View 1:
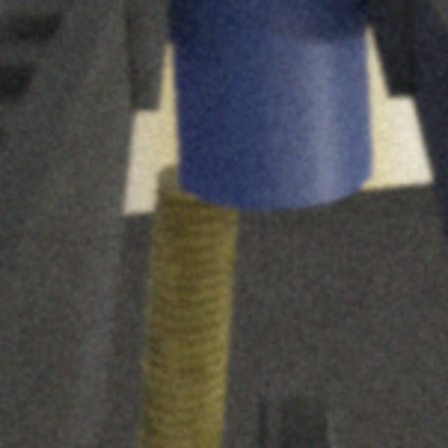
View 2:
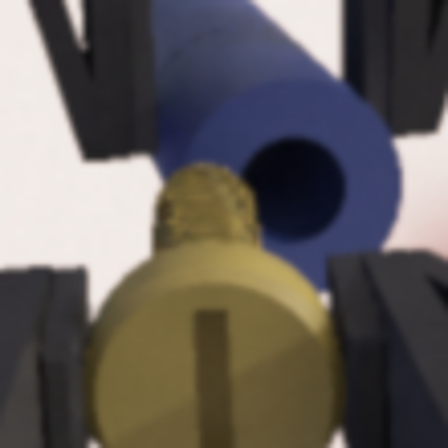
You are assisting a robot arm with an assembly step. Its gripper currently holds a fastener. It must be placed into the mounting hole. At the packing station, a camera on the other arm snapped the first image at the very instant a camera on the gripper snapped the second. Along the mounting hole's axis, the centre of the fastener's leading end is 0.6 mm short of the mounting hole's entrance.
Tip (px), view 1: (198, 176)

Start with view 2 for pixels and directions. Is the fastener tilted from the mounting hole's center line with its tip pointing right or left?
Right

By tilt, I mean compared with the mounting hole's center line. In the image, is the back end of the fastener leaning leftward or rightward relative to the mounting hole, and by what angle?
Leftward, 7°
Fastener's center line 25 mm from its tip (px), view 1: (179, 432)
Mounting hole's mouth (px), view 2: (292, 190)
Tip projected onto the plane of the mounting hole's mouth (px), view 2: (202, 209)

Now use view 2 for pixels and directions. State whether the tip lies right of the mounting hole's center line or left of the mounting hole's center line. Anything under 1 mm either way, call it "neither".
Left

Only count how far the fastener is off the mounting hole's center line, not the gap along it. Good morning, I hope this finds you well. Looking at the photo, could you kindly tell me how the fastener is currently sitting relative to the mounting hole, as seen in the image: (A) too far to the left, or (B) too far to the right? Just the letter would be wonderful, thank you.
A
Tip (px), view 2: (203, 211)

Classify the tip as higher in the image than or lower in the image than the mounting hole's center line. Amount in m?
Lower, 0.0013 m

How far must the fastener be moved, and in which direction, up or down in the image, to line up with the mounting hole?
1.3 mm up
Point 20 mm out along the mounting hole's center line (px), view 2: (349, 268)
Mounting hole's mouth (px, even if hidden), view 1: (276, 169)
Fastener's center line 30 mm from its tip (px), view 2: (211, 352)
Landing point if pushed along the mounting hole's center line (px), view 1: (197, 169)
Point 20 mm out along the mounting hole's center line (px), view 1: (287, 377)

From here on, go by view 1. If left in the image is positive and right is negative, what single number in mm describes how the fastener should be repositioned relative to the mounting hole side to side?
-7.1 mm

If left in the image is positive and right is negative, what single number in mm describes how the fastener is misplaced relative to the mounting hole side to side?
+7.1 mm

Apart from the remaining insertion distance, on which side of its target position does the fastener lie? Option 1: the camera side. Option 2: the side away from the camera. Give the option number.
2
